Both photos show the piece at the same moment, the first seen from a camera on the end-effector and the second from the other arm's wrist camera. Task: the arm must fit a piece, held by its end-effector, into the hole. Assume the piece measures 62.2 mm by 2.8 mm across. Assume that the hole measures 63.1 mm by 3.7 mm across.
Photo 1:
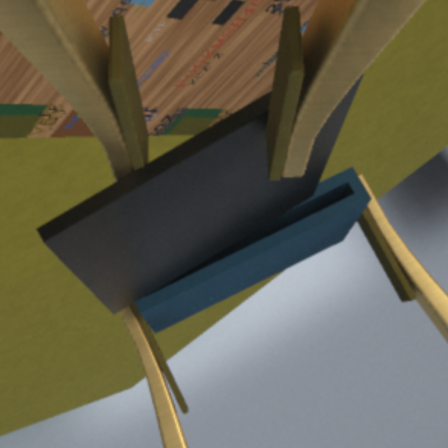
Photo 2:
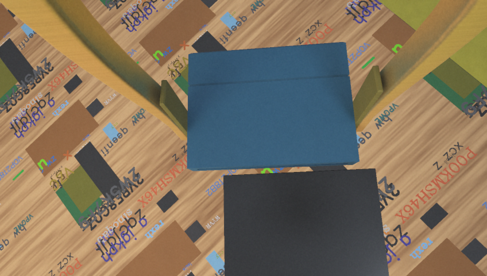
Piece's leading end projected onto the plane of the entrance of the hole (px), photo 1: (211, 252)
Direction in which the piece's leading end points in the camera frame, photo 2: [-0.03, -0.97, 0.22]
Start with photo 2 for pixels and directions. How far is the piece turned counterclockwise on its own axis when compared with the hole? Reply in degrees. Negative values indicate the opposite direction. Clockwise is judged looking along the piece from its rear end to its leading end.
5
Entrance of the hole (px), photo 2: (271, 166)
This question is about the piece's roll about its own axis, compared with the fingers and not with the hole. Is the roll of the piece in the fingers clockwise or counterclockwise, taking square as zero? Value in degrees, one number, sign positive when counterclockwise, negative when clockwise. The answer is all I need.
30
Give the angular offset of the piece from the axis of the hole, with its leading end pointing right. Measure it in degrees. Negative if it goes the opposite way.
0
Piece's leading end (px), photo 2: (296, 172)
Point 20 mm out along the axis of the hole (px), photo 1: (250, 221)
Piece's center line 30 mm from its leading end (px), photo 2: (301, 247)
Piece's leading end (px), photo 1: (211, 250)
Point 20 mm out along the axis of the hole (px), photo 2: (273, 215)
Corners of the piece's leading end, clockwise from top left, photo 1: (108, 305), (307, 187), (313, 196), (113, 315)
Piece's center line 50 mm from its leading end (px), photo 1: (209, 200)
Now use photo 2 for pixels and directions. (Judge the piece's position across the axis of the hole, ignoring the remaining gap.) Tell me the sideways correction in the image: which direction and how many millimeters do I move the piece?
Left, 10.4 mm
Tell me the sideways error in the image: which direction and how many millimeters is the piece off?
Right, 10.4 mm
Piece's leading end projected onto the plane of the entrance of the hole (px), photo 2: (295, 165)
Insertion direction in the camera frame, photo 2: [-0.03, -0.97, 0.22]
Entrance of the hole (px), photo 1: (247, 239)
